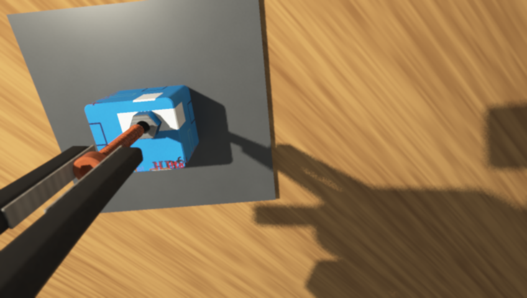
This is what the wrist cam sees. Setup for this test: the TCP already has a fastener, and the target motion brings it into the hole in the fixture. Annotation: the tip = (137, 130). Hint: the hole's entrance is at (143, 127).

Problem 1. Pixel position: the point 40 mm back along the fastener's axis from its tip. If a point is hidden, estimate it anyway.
(95, 165)
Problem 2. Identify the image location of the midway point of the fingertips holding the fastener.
(109, 152)
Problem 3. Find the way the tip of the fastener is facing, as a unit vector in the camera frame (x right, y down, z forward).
[-0.07, -0.34, 0.94]
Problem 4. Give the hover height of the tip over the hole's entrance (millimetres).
6.4 mm
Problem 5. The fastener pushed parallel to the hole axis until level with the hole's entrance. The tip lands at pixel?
(142, 125)
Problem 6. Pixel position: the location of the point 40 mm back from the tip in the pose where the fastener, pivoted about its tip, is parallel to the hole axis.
(87, 172)
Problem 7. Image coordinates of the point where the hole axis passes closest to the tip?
(137, 132)
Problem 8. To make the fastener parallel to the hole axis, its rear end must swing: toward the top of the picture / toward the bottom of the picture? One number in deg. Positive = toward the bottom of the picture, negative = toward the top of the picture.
3
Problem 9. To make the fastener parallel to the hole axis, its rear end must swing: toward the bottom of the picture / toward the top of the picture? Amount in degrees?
Down, 3°
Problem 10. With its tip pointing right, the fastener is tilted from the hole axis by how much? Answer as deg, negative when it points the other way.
-4
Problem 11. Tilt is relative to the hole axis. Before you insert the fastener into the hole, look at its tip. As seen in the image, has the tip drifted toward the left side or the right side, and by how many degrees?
The left side, 4 degrees
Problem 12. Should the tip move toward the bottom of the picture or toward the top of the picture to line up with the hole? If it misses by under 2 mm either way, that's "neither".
neither
